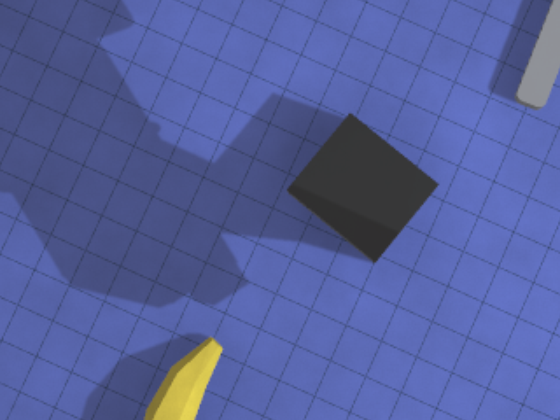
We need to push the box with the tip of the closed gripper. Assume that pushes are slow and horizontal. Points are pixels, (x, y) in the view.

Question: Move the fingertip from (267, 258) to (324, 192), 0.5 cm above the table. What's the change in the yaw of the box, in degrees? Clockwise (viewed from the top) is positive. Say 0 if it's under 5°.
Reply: 21
